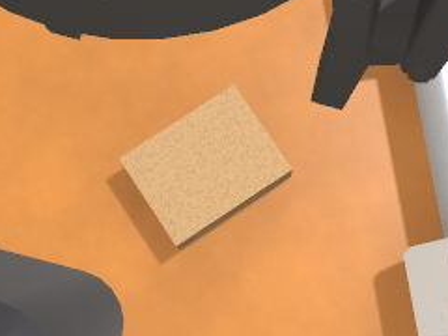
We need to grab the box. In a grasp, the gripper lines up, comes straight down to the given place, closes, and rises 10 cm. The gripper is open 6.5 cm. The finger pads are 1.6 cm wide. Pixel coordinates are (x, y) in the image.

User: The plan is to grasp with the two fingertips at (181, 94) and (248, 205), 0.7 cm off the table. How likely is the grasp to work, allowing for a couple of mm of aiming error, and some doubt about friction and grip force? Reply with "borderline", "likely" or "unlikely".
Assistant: borderline
